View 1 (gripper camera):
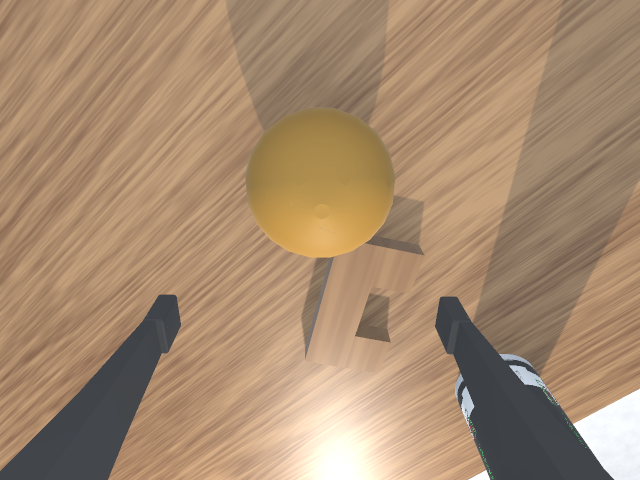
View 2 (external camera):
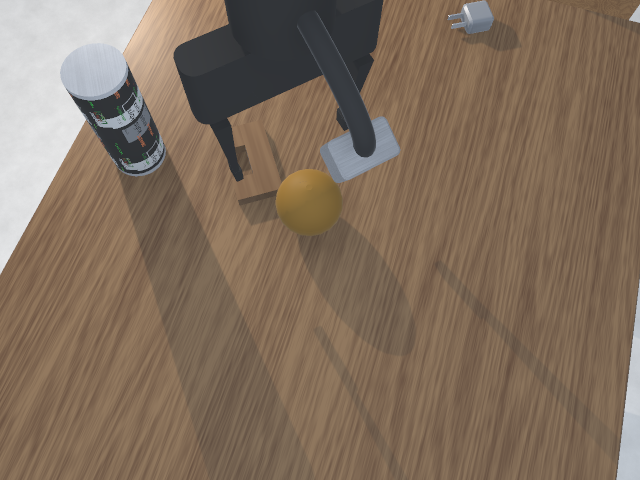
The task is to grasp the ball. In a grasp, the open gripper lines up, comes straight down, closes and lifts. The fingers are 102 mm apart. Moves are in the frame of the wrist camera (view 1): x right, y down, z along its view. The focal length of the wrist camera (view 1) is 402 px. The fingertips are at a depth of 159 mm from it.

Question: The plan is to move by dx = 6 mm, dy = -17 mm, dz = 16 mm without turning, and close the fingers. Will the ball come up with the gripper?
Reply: No

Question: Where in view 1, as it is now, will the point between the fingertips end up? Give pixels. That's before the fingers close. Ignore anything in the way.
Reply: [324, 265]

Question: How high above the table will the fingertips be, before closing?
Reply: 43 mm

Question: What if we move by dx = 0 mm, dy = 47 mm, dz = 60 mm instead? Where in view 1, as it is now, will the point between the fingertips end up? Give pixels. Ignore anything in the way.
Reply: [312, 378]

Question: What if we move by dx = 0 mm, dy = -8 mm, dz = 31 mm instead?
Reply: [310, 283]
